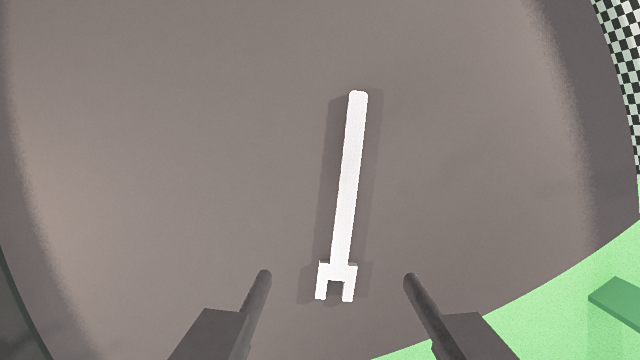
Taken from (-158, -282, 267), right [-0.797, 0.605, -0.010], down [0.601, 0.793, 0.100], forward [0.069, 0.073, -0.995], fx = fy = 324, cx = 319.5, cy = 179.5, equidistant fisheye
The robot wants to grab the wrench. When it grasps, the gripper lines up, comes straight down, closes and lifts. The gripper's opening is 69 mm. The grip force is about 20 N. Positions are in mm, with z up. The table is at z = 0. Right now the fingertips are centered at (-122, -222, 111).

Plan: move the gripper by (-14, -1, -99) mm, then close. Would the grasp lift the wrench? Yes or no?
No

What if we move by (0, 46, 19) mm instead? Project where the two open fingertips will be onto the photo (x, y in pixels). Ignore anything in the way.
(325, 358) and (453, 352)
